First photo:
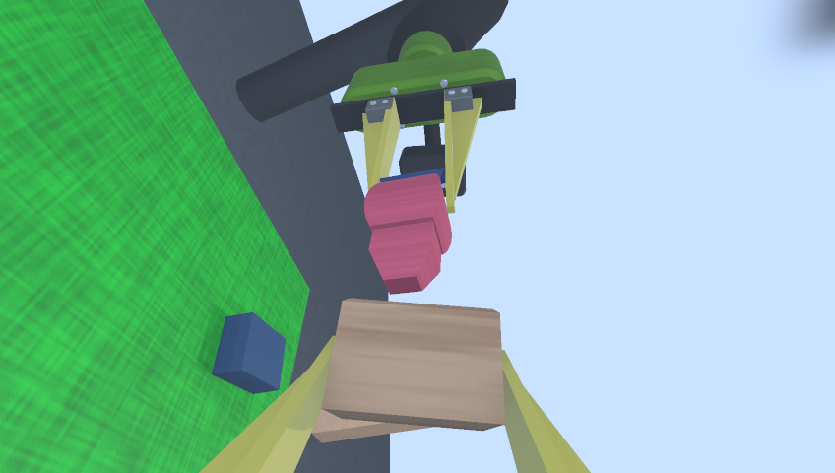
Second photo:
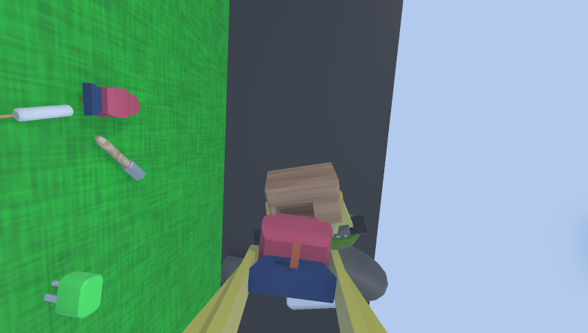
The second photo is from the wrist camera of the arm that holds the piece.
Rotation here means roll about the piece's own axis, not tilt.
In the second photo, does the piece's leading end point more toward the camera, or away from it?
Away

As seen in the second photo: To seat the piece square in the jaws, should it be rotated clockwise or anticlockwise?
Anticlockwise

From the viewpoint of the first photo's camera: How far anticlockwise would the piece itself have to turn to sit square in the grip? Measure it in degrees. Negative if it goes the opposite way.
-4.0
